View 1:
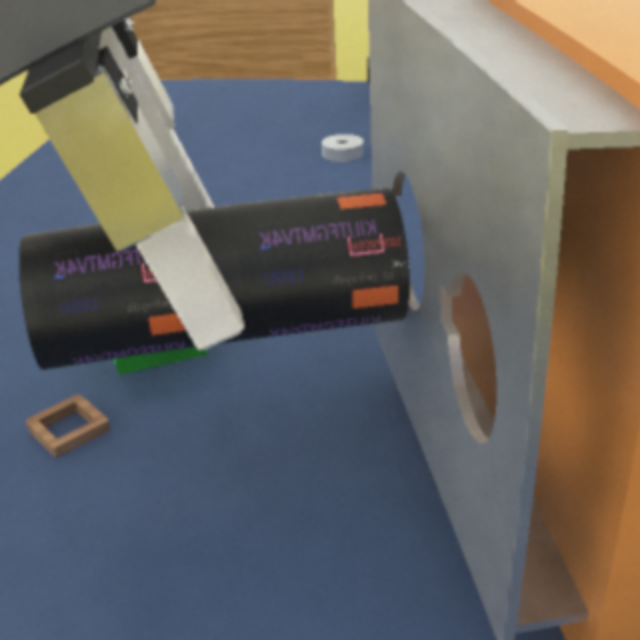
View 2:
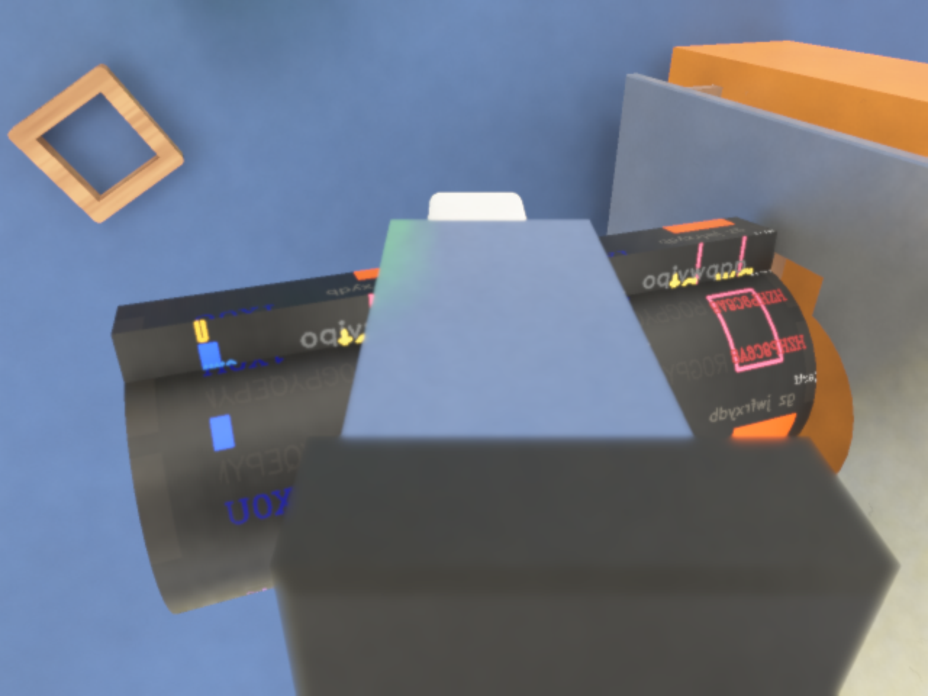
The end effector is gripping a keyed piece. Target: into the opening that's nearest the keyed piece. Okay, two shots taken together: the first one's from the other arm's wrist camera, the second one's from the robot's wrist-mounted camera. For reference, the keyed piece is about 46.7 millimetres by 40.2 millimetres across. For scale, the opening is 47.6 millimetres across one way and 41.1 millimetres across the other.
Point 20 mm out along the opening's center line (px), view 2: (676, 411)
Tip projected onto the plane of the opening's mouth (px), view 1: (402, 253)
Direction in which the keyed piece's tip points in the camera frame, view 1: [0.98, -0.14, 0.11]
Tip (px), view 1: (394, 254)
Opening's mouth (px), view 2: (762, 391)
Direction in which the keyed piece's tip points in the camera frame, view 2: [0.94, -0.17, 0.29]
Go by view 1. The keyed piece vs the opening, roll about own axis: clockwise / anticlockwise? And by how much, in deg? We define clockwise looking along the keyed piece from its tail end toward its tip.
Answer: 5 degrees anticlockwise
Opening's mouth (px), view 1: (406, 240)
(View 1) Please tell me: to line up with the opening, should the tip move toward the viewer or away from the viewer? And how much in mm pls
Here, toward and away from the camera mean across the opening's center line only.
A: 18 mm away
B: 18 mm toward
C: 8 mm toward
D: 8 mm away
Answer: C
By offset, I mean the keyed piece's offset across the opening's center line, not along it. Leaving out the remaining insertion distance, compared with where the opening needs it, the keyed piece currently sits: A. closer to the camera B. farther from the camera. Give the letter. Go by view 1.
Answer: B
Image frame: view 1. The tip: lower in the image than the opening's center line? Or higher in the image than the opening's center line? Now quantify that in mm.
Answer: 4 mm lower
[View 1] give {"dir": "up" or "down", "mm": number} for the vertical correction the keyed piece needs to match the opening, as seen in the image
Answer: {"dir": "up", "mm": 4}
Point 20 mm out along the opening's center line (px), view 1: (339, 247)
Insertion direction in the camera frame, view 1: [0.98, -0.14, 0.11]
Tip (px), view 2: (734, 354)
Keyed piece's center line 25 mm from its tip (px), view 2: (624, 377)
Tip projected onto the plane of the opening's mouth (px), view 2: (745, 351)
